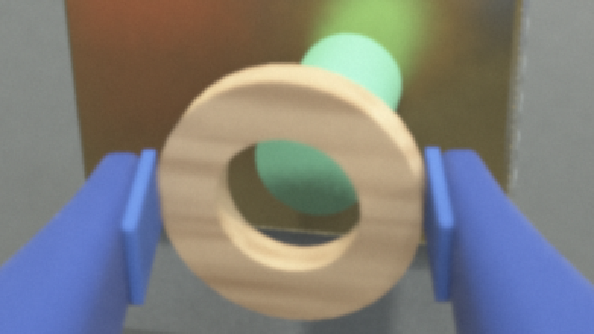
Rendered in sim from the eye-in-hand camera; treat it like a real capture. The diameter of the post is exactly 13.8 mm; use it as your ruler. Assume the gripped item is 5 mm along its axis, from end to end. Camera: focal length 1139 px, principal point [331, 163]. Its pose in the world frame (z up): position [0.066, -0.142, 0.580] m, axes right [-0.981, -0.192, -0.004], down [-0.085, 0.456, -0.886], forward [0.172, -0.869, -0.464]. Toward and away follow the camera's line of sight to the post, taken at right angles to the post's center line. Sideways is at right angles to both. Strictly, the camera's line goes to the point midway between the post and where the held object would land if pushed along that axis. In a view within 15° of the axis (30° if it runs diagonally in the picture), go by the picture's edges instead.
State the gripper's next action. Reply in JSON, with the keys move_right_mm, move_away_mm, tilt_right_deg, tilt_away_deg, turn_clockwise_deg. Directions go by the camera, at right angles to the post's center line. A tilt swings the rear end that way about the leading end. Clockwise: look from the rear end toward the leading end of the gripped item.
{"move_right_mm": 0.7, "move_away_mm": 0.0, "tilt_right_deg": 0, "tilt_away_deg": 0, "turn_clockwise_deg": 0}
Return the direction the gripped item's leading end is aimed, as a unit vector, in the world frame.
[0.00, -1.00, -0.01]
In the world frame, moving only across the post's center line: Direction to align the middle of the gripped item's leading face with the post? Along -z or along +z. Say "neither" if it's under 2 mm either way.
neither
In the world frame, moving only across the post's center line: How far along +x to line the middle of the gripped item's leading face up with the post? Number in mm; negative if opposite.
-0.6
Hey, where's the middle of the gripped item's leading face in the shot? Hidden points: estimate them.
[296, 185]
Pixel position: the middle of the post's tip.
[313, 162]
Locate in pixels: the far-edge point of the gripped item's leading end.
[252, 282]
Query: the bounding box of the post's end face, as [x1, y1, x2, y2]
[256, 108, 372, 214]
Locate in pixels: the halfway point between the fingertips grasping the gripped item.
[291, 185]
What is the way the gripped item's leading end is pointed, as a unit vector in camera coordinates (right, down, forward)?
[0.19, -0.45, 0.87]
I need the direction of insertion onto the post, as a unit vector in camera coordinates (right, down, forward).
[0.19, -0.46, 0.87]
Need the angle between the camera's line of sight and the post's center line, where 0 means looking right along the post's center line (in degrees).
29.9
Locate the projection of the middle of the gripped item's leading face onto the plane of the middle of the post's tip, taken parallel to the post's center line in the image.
[308, 160]
